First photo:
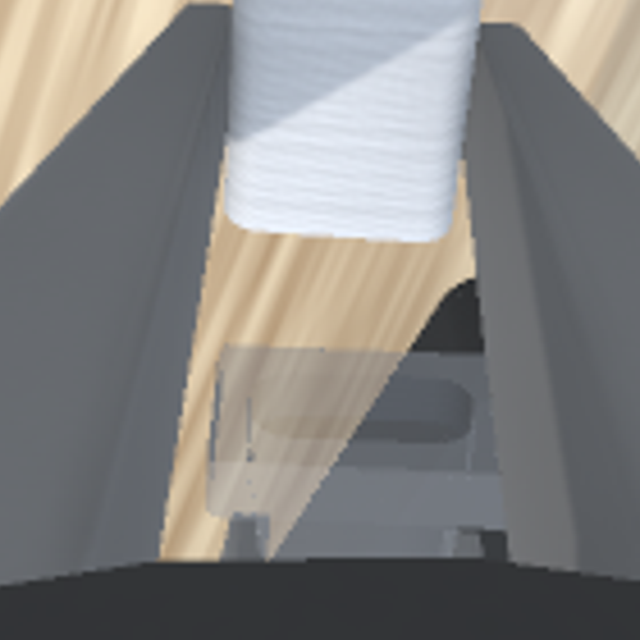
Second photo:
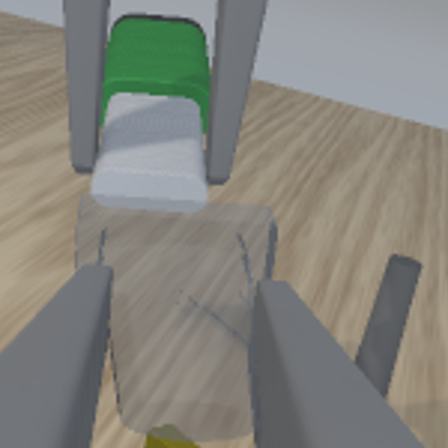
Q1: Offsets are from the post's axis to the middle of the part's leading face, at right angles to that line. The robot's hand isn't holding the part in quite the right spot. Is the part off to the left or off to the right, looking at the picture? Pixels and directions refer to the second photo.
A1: It's off to the right.
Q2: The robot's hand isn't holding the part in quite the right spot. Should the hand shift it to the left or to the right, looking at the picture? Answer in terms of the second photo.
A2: It should shift it to the left.
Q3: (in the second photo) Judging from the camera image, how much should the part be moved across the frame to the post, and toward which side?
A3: 4.4 mm toward the left
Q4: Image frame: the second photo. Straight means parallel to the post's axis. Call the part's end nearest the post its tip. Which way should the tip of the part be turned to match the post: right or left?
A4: Right
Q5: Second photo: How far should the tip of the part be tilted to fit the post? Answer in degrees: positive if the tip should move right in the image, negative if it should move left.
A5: +2°
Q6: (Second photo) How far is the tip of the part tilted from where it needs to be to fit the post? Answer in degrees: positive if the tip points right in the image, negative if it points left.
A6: -2°
